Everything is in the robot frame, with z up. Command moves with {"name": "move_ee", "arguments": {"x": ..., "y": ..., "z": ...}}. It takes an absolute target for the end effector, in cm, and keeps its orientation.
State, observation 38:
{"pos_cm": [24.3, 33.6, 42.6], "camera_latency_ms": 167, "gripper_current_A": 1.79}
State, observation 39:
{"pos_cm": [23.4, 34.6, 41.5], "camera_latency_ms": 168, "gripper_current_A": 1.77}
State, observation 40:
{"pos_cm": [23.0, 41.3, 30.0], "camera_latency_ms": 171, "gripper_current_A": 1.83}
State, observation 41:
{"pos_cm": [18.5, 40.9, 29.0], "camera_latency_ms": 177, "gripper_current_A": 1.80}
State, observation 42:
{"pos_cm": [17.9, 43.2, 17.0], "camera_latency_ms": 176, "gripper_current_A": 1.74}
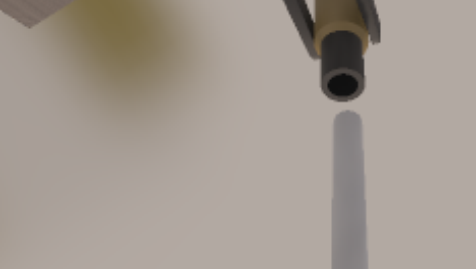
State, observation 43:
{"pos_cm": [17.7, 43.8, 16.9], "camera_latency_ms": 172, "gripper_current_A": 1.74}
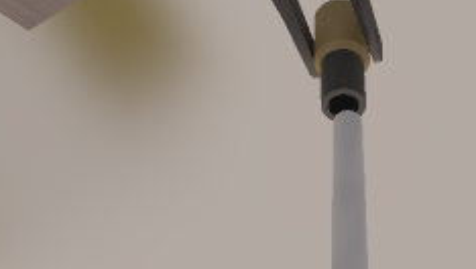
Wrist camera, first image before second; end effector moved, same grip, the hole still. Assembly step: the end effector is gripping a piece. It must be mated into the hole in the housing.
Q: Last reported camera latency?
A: 172 ms
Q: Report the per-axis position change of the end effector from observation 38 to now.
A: [-6.6, 10.2, -25.7]
